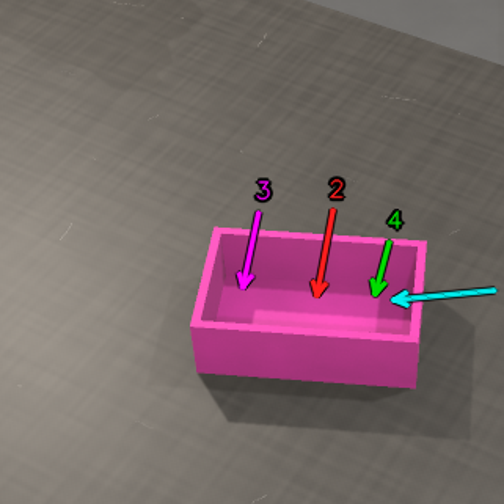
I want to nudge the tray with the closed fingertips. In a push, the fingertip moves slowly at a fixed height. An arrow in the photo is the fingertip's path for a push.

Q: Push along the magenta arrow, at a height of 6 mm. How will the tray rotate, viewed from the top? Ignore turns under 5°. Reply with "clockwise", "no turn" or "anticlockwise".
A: anticlockwise
